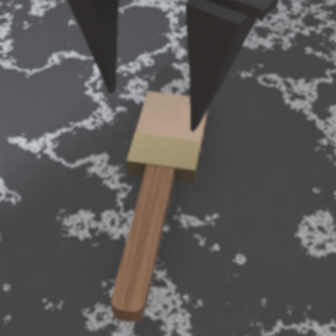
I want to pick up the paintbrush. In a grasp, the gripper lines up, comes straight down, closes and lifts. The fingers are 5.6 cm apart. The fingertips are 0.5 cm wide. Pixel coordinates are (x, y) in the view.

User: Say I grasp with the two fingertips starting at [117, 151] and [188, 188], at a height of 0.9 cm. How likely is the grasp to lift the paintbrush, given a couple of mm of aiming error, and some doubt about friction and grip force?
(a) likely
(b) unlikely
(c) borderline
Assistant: c
